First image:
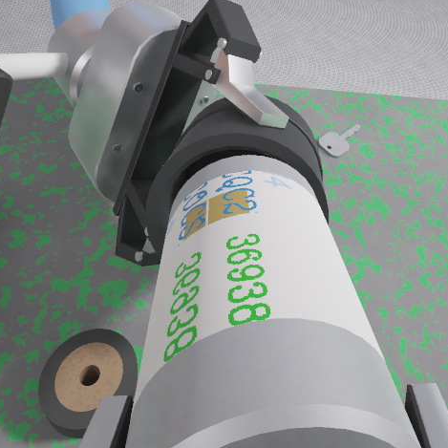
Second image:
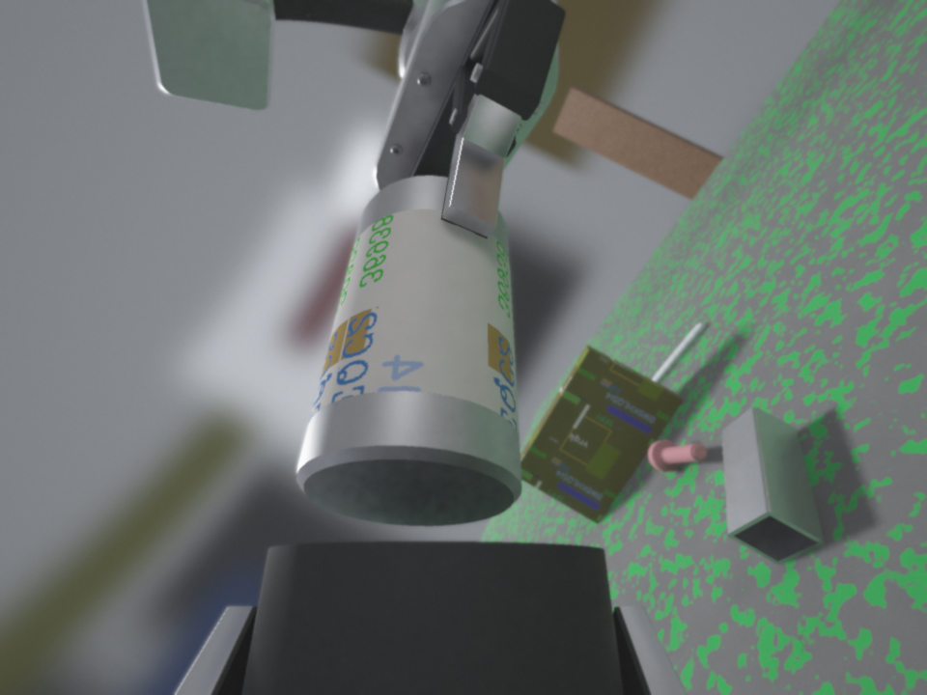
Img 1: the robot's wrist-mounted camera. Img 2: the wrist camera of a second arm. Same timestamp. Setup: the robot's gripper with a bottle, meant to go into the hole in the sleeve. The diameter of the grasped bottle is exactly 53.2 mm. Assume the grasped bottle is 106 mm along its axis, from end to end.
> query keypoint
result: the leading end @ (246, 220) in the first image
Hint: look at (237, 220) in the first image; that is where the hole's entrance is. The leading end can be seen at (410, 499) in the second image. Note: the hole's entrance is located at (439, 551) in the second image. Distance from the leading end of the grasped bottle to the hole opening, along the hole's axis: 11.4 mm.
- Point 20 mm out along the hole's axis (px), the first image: (232, 248)
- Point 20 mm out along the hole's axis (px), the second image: (441, 461)
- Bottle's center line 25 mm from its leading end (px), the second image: (418, 406)
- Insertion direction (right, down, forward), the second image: [0.00, 0.89, -0.46]
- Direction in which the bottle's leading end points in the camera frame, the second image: [-0.02, 0.81, -0.59]
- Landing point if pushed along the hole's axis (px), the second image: (407, 551)
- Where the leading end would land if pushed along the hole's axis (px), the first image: (248, 206)

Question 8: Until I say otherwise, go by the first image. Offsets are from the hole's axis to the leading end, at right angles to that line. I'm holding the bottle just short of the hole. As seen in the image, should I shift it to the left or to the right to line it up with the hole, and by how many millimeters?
To the left, 3.0 mm

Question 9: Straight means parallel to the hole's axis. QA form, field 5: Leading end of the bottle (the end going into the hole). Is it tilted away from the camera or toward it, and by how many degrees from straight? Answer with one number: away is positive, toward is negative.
-3.2°

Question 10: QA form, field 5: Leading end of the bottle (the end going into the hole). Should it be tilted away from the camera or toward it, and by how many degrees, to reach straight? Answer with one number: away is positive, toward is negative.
3.2°

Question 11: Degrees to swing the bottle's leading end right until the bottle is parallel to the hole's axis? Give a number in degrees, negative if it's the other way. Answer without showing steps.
8.5

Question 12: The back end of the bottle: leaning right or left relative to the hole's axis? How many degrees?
Right, 8.5 degrees

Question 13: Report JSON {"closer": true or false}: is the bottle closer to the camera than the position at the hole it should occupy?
{"closer": true}
